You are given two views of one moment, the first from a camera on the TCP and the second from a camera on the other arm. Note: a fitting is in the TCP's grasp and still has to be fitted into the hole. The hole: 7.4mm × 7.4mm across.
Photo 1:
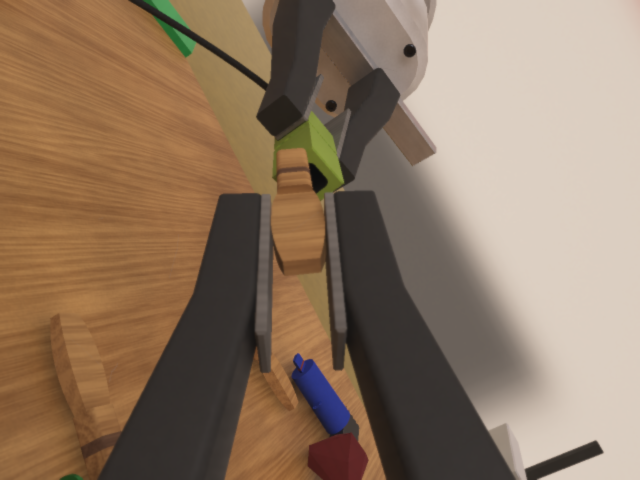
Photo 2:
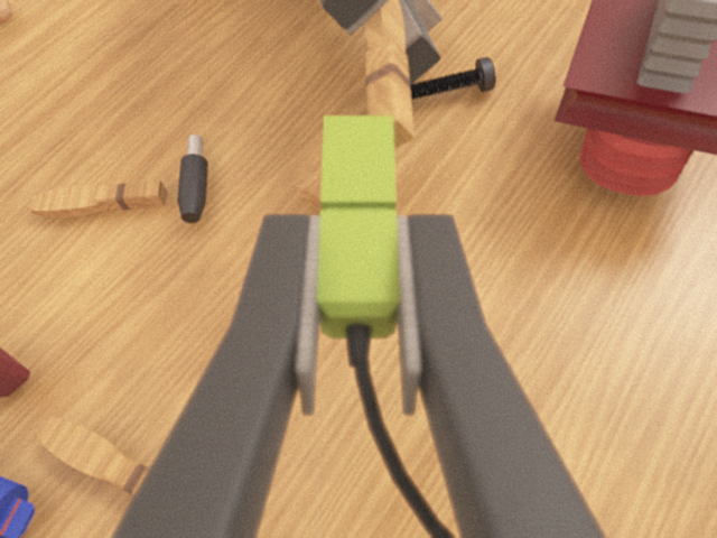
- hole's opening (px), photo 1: [308, 181]
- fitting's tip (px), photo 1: [292, 162]
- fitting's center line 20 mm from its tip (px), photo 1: [295, 199]
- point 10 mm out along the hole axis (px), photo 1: [310, 198]
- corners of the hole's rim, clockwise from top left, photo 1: [286, 179], [310, 160], [330, 182], [306, 200]
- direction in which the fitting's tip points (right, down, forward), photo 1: [-0.08, -0.49, 0.87]
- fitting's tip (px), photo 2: [391, 136]
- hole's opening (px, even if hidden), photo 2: [358, 137]
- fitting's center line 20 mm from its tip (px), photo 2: [386, 59]
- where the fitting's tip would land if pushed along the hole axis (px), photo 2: [391, 137]
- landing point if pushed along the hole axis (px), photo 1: [292, 162]

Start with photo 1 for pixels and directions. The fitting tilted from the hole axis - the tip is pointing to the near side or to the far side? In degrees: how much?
0.6 degrees to the near side

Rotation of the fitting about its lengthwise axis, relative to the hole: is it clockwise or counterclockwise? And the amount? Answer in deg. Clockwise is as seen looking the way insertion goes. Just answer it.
35.2 degrees clockwise

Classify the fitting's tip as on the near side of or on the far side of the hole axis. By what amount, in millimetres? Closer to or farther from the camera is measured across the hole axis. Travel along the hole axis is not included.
5.0 mm to the near side
